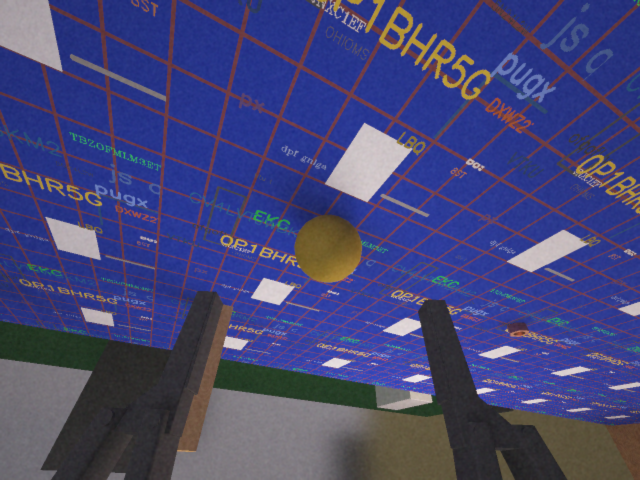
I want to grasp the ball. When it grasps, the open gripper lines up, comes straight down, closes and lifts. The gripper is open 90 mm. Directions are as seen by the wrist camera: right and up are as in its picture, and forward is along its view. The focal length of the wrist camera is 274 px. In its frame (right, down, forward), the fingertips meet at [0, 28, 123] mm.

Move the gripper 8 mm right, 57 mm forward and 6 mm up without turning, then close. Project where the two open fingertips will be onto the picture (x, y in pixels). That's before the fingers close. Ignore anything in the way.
[263, 270] and [400, 275]

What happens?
A finger catches its edge, and pushes it aside.

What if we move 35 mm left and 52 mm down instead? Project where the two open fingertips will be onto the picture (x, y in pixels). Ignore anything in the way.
[142, 413] and [343, 421]

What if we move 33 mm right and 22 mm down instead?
[294, 346] and [496, 354]

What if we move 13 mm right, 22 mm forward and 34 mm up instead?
[260, 225] and [431, 231]

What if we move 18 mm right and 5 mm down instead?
[259, 308] and [461, 316]

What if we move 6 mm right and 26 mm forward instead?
[249, 287] and [414, 293]

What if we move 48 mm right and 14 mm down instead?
[326, 329] and [528, 337]

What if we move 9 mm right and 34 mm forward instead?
[257, 285] and [414, 291]

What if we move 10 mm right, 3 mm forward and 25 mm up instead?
[243, 242] and [439, 249]
